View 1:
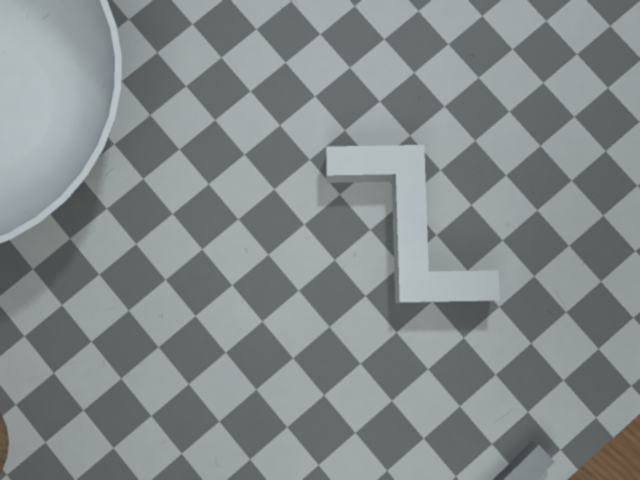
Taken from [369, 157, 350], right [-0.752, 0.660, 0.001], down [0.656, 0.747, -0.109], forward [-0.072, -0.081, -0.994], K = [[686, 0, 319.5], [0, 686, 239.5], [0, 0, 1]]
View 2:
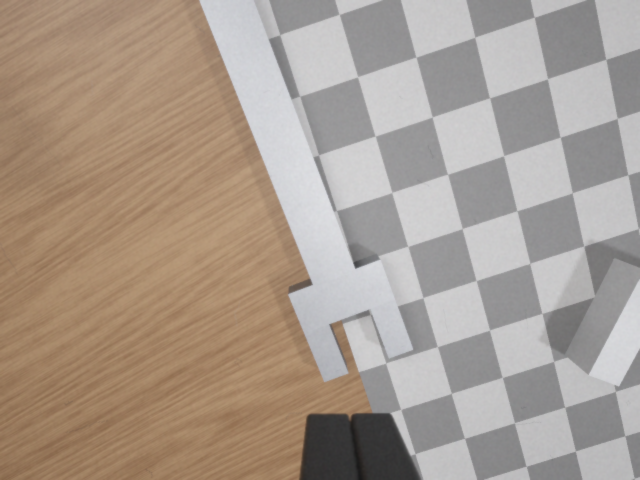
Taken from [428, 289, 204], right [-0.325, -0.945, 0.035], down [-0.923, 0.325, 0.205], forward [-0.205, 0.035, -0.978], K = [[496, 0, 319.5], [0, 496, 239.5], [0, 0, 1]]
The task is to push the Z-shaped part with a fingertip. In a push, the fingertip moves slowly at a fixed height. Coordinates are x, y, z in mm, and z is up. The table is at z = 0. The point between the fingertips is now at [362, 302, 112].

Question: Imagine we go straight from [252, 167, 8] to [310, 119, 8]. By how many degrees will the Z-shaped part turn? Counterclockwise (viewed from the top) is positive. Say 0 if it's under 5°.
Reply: 43
